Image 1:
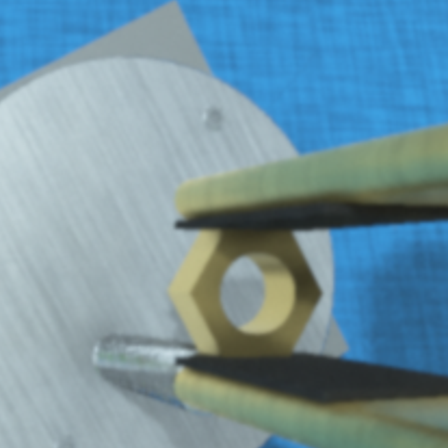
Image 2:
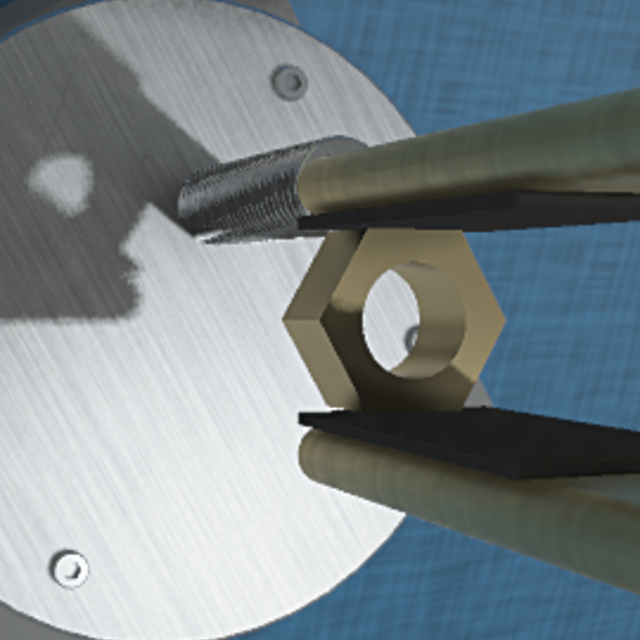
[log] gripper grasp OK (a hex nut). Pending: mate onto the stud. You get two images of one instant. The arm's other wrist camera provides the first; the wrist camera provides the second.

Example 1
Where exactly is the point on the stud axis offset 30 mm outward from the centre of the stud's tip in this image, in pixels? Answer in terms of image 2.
(502, 158)
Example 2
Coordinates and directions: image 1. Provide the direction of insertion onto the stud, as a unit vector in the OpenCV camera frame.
[-0.32, 0.00, 0.95]
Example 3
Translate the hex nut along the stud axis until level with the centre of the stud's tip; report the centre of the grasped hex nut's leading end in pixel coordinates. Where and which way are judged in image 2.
(341, 317)
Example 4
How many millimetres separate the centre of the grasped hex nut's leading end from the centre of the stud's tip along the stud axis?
7 mm
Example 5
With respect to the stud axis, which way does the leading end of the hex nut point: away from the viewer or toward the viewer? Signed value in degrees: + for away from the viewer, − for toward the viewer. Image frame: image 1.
2
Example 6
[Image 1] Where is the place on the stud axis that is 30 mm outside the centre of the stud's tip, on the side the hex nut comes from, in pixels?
(320, 412)
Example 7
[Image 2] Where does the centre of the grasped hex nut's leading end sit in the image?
(370, 319)
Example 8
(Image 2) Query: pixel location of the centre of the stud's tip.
(343, 184)
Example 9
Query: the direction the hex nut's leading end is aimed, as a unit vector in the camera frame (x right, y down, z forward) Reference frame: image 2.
[-0.35, 0.01, 0.94]
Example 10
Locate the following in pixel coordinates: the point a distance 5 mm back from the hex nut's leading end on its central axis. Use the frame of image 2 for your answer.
(396, 320)
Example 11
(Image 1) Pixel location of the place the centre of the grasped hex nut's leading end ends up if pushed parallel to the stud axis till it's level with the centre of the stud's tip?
(210, 289)
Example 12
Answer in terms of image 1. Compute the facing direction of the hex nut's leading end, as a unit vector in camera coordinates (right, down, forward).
[-0.28, -0.01, 0.96]
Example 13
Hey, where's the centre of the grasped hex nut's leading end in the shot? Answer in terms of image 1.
(230, 290)
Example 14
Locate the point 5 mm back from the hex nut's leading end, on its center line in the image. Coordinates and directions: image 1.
(246, 292)
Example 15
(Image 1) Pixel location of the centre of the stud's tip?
(209, 382)
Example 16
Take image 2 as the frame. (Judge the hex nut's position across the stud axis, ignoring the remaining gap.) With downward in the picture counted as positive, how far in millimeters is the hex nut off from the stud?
+13 mm
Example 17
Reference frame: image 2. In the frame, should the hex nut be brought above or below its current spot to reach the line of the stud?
Above
